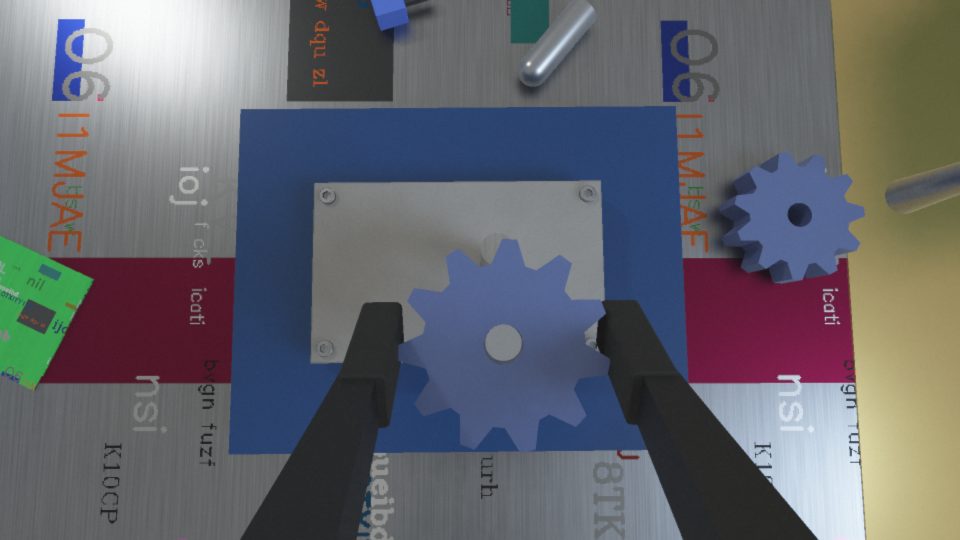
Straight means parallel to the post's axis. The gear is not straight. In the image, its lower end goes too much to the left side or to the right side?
right
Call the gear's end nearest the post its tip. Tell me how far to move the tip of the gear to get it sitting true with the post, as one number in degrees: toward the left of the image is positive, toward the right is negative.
2°
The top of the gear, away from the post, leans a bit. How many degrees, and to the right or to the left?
2° to the left
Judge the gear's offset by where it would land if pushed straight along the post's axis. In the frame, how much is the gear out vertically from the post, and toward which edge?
28.2 mm, toward the bottom edge
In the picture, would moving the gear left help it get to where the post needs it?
Yes
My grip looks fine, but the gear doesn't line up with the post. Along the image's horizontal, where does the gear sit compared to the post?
To the right of it.
